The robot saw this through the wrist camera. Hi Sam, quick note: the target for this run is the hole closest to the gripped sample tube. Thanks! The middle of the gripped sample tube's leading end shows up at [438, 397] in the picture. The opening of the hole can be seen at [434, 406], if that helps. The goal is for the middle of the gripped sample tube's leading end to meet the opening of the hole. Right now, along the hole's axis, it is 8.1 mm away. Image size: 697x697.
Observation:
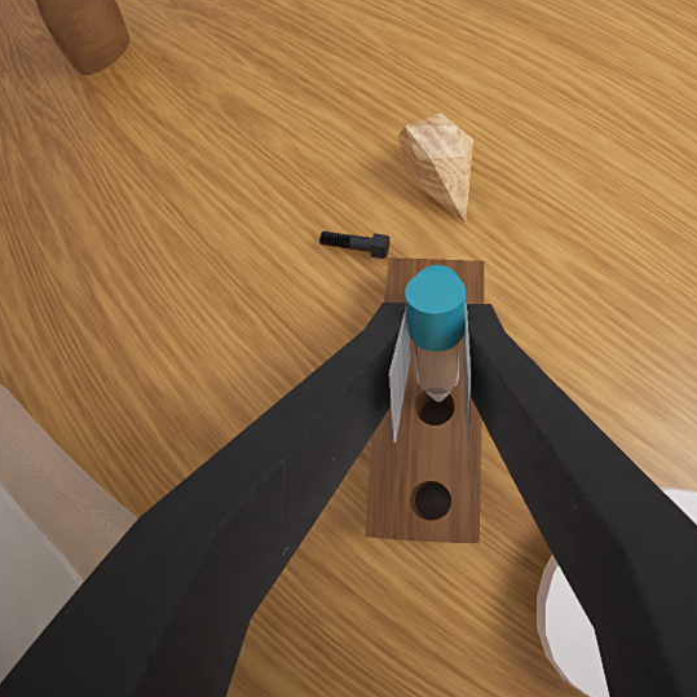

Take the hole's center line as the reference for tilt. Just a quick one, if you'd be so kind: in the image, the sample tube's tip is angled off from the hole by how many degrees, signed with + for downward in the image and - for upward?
+21°
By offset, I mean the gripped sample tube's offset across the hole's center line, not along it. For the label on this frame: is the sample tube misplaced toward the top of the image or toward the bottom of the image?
Top
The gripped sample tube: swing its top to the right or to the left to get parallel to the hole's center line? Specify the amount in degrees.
0°
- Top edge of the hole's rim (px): [435, 387]
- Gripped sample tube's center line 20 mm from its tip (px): [437, 357]
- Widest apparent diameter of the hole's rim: 40 px
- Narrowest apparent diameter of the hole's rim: 38 px
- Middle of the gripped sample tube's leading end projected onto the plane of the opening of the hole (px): [439, 402]
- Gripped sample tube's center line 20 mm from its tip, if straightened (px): [436, 381]
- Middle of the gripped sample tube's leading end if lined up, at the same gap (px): [433, 401]
